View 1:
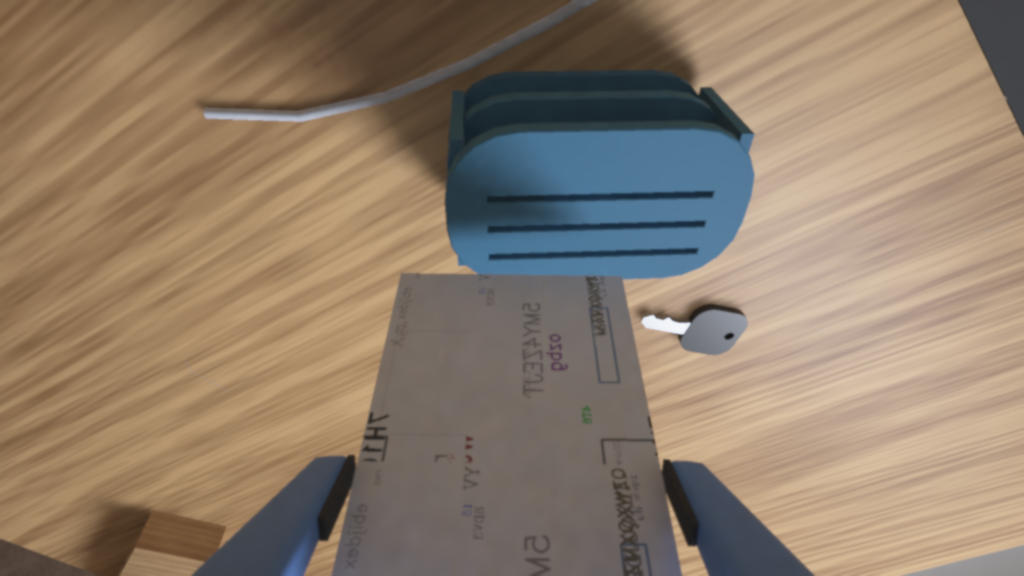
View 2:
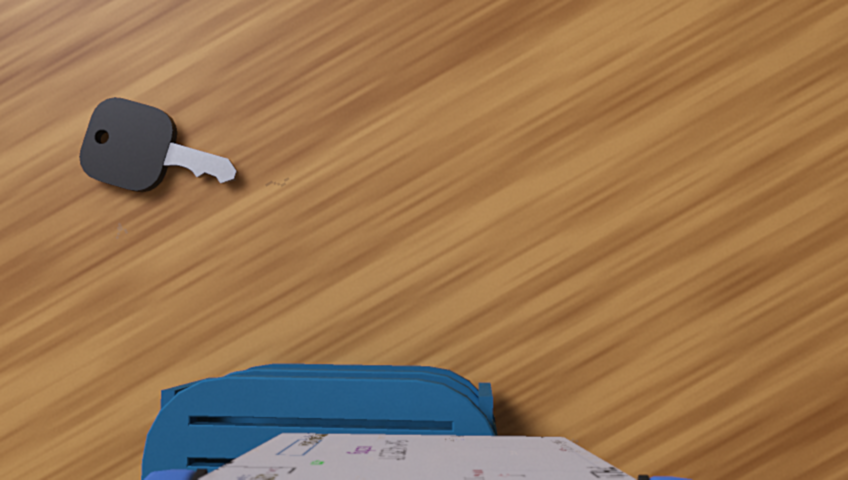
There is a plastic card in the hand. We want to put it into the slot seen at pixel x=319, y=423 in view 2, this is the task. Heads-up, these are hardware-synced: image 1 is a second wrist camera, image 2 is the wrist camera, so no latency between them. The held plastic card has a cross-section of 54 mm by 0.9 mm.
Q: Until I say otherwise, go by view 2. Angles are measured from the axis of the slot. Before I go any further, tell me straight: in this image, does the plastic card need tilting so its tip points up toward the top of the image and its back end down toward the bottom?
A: Yes

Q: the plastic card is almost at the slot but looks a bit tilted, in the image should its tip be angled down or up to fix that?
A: its tip should be angled up.

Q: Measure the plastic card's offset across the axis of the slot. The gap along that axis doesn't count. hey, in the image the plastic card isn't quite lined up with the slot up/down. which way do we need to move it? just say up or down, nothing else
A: up

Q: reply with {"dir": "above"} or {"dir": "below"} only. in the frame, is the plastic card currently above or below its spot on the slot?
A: {"dir": "below"}

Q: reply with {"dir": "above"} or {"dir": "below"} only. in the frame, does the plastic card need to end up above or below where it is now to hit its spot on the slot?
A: {"dir": "above"}

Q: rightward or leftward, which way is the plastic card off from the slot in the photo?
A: rightward

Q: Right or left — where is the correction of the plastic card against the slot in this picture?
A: Left

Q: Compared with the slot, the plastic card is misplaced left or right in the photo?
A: Right

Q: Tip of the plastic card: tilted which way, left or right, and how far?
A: 4° to the left

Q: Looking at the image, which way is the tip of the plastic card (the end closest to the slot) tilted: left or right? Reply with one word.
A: left
